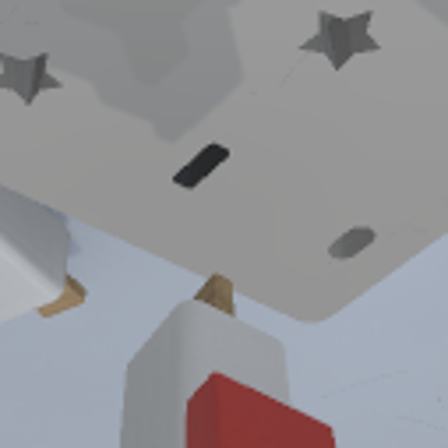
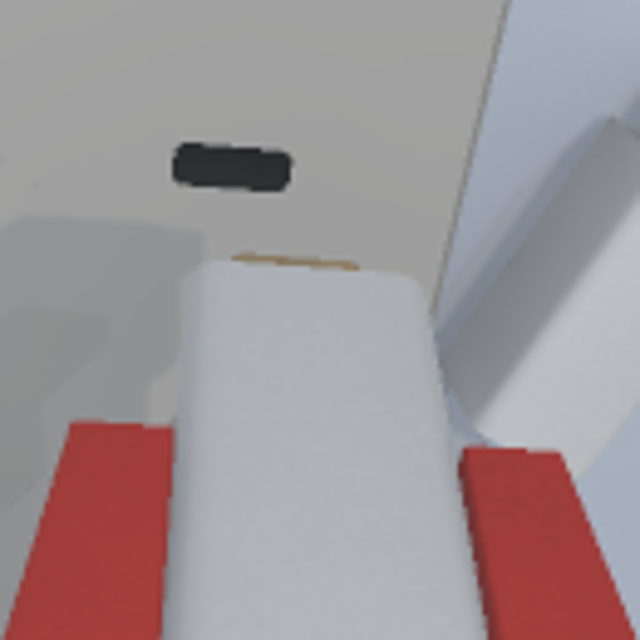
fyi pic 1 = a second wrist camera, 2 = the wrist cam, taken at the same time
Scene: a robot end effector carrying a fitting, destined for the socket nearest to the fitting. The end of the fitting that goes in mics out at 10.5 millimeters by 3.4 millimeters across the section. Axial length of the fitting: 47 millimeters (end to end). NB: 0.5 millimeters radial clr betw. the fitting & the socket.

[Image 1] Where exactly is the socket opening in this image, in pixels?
(200, 166)
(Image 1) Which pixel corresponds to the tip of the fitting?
(205, 298)
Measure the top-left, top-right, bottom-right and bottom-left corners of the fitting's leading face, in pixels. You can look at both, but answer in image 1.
(214, 271), (233, 281), (196, 325), (177, 316)
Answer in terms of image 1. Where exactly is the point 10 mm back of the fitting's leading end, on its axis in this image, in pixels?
(205, 352)
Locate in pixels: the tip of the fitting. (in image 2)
(294, 274)
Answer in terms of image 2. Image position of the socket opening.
(232, 168)
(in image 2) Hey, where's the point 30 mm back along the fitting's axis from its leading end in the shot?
(306, 548)
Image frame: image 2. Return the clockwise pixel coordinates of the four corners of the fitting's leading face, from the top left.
(233, 253), (358, 262), (353, 295), (230, 286)
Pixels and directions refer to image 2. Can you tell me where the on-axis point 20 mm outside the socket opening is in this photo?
(268, 263)
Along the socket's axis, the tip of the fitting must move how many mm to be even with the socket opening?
24.0 mm
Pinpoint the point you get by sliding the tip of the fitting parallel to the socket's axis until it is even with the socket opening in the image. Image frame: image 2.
(246, 158)
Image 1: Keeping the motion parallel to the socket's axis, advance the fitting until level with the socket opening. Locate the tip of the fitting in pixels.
(201, 173)
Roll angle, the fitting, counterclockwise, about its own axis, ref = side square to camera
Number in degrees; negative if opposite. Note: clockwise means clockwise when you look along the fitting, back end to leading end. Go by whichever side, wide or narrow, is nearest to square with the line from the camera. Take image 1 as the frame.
-33.0
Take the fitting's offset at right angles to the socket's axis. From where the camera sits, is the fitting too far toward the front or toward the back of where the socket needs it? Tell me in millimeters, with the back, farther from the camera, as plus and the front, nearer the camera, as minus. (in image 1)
+1.6 mm
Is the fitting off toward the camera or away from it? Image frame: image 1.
away
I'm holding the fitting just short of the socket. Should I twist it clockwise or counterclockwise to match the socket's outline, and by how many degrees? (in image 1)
Clockwise, 4.5 degrees.
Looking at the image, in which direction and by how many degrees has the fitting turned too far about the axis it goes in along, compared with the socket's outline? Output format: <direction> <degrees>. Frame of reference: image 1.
counterclockwise 4.5
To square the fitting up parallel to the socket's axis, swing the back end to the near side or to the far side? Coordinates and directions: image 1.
far side
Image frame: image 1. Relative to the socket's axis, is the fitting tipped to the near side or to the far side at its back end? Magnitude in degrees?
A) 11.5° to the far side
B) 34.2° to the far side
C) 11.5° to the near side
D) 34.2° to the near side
C
